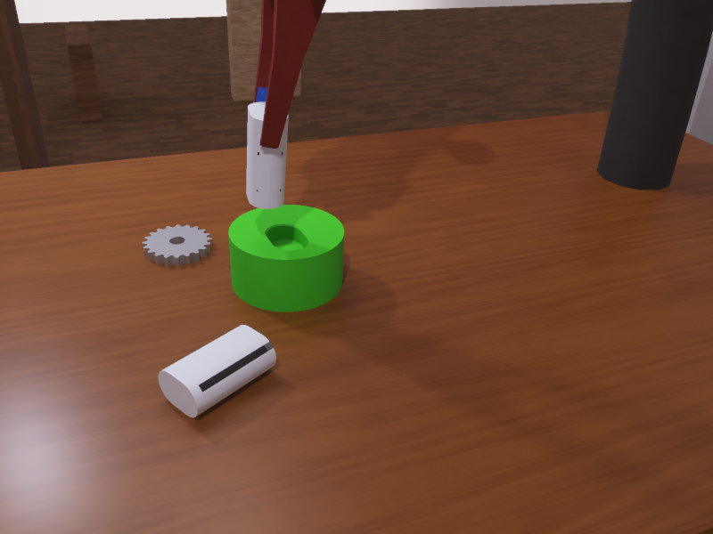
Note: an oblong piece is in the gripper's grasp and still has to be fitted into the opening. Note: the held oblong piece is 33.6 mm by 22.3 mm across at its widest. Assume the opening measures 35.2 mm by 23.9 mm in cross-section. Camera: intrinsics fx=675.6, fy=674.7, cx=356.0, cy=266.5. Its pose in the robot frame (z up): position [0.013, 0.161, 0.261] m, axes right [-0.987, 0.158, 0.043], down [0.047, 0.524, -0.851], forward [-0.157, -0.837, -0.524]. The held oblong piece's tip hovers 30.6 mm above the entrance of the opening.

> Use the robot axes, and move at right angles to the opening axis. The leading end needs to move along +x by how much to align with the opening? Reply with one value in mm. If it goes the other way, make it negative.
-14.0

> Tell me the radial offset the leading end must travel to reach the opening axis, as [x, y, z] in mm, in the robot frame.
[-14.0, -1.6, 0.0]

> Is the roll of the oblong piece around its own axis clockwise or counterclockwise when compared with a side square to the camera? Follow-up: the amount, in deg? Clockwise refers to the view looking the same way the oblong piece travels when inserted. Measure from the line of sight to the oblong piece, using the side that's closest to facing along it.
9° counterclockwise

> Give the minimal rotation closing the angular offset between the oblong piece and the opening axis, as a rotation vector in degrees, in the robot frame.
[1, 3, 0]

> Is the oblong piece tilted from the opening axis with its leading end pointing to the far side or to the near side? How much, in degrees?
1° to the far side

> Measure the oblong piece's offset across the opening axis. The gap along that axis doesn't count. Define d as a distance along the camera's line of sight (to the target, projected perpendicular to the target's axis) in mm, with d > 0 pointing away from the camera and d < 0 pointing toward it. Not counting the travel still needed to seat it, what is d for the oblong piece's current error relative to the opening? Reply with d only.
-2.3

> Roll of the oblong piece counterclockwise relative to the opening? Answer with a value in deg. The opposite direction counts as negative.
-11

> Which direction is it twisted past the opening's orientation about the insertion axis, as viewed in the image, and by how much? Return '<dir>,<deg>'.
clockwise,11
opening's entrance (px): [287, 236]
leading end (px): [264, 196]
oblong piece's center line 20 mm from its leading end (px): [265, 167]
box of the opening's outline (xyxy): [266, 224, 308, 249]
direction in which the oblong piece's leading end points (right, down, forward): [-0.10, 0.84, 0.53]
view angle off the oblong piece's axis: 64°
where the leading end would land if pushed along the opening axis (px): [266, 238]
